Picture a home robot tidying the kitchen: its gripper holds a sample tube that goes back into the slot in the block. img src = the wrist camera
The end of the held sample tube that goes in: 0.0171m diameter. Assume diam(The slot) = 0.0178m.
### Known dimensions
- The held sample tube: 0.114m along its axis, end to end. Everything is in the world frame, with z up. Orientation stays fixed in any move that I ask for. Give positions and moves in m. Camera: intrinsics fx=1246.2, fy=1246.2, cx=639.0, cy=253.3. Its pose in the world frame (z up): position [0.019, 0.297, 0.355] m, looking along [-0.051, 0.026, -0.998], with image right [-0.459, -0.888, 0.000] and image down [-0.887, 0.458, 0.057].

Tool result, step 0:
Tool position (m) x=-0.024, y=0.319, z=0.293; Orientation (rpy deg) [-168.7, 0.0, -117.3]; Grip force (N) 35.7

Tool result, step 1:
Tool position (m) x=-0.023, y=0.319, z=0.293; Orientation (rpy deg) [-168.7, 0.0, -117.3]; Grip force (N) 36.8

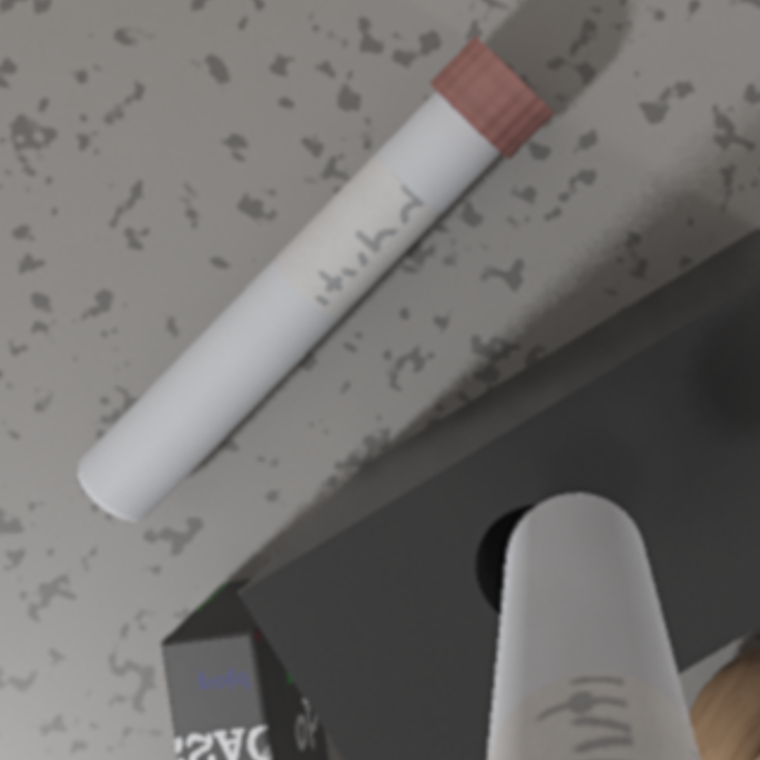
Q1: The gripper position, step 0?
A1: x=-0.024, y=0.319, z=0.293

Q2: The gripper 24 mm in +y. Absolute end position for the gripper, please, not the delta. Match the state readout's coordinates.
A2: x=-0.023, y=0.343, z=0.293
